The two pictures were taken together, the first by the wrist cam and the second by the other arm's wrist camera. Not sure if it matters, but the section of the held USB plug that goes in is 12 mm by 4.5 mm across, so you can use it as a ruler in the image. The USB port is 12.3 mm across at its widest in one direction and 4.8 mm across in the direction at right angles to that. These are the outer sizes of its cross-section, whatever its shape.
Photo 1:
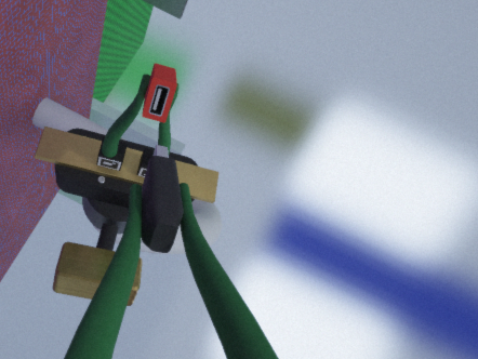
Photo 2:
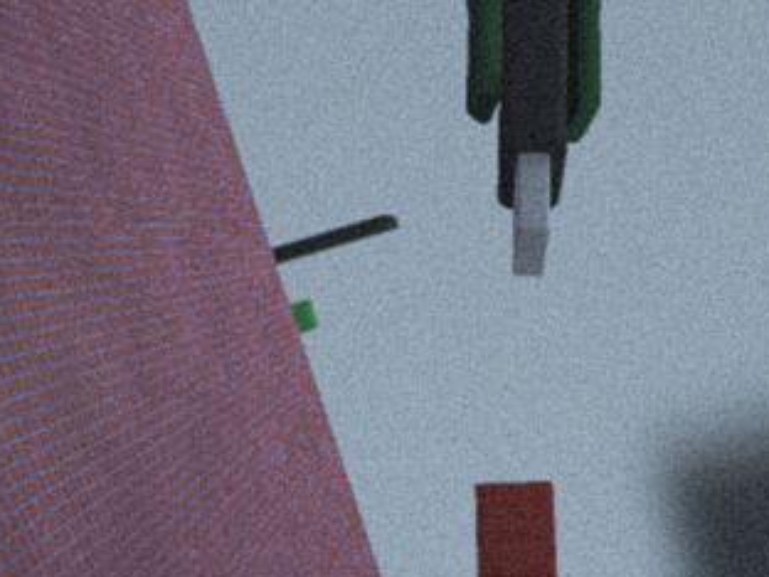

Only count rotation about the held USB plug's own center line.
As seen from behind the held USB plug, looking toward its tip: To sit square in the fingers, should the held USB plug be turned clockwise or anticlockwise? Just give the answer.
Anticlockwise
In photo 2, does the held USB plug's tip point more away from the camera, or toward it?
Toward
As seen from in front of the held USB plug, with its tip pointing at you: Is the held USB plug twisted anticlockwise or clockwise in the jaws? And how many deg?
14° anticlockwise
